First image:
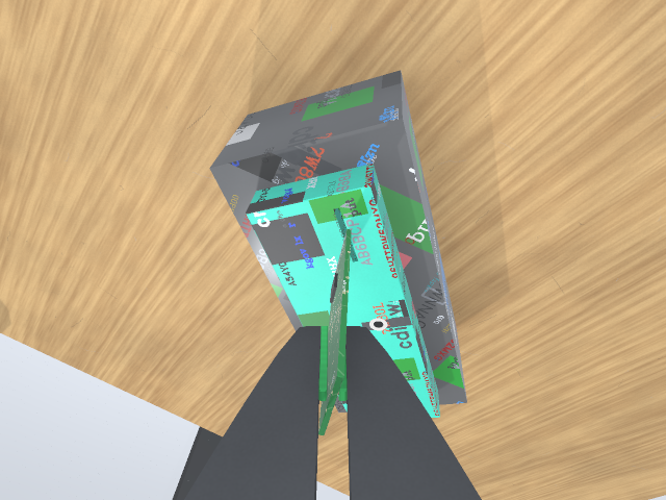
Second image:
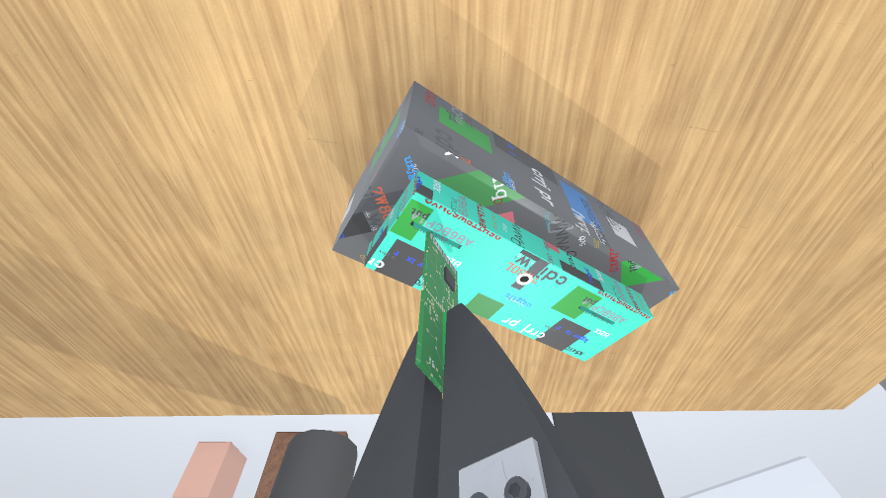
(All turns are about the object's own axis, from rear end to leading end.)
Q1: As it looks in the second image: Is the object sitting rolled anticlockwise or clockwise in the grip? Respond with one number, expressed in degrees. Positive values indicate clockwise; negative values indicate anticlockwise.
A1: 12
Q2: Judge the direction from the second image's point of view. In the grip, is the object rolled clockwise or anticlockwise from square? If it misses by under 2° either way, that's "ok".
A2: Clockwise
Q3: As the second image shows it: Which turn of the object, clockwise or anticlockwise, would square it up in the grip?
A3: Anticlockwise
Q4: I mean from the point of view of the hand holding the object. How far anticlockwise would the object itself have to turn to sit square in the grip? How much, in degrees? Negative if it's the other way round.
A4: 12
